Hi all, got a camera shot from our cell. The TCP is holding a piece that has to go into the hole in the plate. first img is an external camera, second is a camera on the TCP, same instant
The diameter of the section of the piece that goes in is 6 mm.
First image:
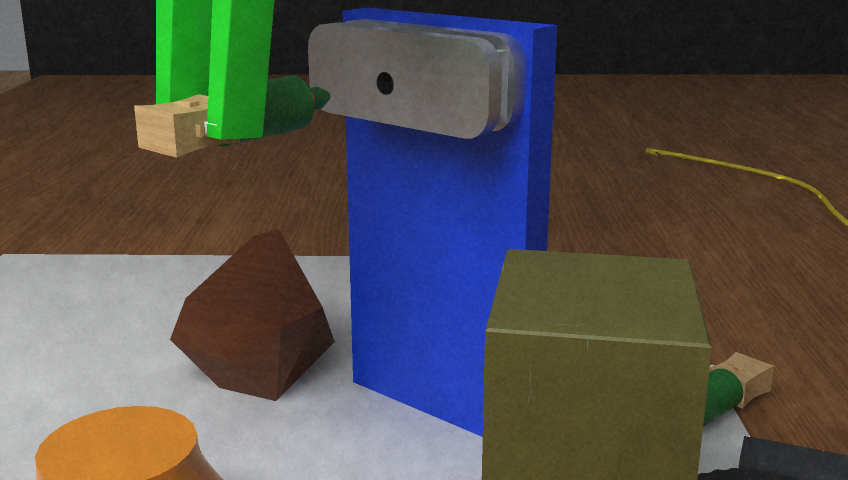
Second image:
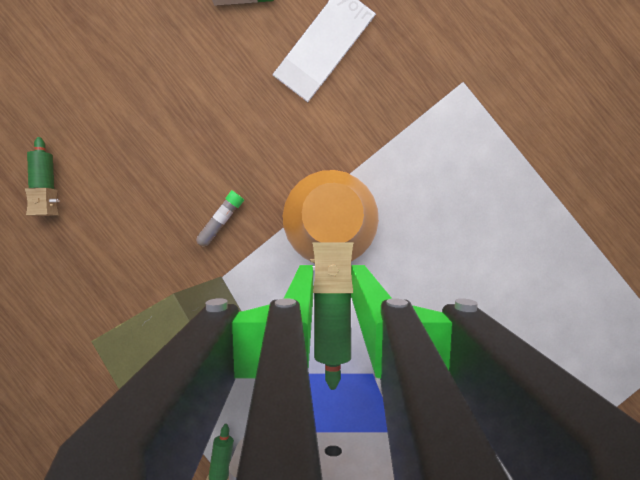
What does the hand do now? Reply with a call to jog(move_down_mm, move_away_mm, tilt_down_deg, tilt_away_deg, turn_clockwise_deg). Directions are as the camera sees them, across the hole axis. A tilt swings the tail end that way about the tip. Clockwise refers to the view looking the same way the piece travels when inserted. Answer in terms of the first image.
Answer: jog(-0.1, 0.1, 0, 0, 0)
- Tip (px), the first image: (327,95)
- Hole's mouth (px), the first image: (385,83)
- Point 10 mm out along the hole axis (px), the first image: (360,88)
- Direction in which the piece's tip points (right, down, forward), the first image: [0.64, -0.26, 0.72]
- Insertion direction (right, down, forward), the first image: [0.64, -0.26, 0.72]
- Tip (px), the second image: (332,388)
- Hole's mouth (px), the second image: (333,450)
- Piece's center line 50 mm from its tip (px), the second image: (332,254)
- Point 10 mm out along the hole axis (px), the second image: (333,424)
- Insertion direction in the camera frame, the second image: [0.00, 1.00, 0.00]
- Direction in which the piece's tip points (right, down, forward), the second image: [0.00, 1.00, 0.00]
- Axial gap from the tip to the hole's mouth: 23.2 mm
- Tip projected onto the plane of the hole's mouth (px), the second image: (332,450)
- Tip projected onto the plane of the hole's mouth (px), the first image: (385,83)
